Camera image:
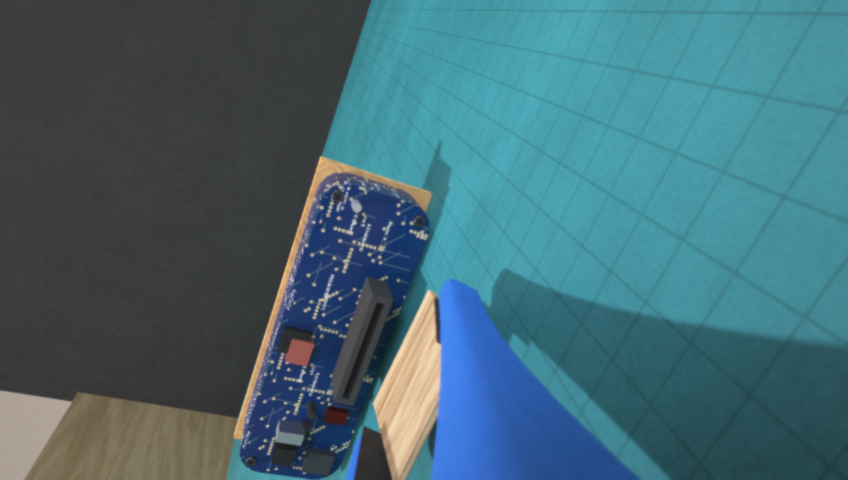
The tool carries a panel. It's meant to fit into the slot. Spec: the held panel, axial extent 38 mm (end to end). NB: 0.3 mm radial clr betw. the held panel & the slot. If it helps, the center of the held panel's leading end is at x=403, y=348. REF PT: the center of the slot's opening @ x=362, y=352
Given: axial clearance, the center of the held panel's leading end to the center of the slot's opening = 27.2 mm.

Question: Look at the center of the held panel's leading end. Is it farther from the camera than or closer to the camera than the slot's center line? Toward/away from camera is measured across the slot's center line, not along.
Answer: Closer

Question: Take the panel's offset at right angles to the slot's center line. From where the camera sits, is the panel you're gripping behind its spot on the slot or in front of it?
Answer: In front

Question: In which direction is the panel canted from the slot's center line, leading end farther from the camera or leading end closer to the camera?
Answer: Farther

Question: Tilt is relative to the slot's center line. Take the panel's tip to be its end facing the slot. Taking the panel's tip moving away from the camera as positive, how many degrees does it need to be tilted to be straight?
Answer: -6°

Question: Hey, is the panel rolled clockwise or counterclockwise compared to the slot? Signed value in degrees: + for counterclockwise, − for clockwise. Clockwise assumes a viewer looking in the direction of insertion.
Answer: -7

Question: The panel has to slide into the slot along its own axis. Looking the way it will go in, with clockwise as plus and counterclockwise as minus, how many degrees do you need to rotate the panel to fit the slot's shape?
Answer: -7°

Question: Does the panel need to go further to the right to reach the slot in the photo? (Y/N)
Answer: N

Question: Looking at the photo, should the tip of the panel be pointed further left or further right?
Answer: It should be pointed further right.

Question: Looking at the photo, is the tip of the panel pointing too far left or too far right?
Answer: It's pointing too far left.

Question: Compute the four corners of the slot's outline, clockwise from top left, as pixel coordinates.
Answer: x=376, y=302, x=384, y=304, x=349, y=399, x=341, y=398

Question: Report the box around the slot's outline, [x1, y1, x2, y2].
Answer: [341, 302, 384, 399]

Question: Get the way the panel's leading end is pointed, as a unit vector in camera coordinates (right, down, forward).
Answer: [-0.22, -0.23, 0.95]

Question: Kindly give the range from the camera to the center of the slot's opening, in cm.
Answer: 19.2 cm

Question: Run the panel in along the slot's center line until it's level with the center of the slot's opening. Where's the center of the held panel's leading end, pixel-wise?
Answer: x=389, y=308
